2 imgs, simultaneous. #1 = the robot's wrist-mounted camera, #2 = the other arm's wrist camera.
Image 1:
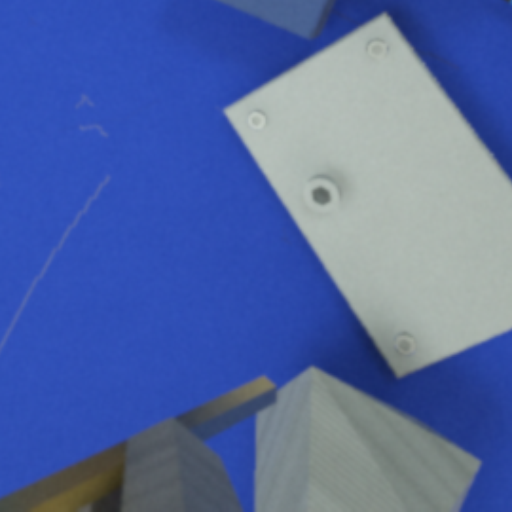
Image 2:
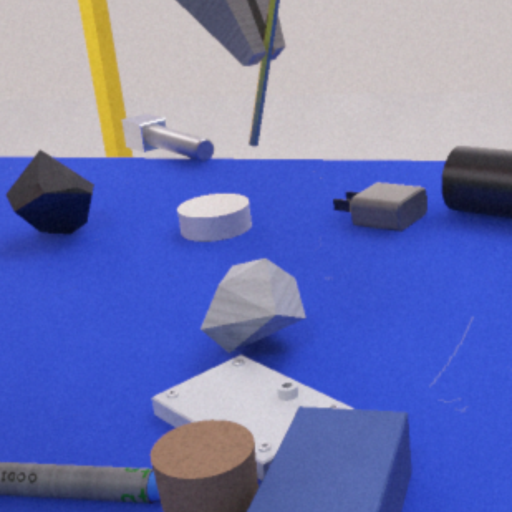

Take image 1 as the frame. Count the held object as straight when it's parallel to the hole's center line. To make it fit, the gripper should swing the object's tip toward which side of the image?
Left
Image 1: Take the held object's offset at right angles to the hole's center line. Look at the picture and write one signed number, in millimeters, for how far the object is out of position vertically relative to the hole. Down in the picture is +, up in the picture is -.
+2 mm
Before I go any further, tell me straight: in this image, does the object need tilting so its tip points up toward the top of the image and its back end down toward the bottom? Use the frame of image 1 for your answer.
Yes
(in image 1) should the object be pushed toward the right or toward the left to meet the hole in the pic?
toward the left
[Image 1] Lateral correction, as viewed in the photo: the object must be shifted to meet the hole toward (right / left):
Left
